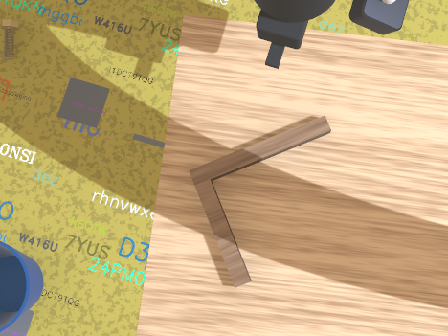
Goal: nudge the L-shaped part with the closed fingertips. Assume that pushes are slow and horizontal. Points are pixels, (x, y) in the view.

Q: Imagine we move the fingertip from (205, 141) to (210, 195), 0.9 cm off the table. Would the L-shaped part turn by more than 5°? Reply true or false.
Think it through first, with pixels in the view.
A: In the view, it goes mostly down.
The center of mass is at (244, 185).
The push's line passes left of the center of mass.
Pushing down, left of the center of mass, turns it counterclockwise.
Answer: true
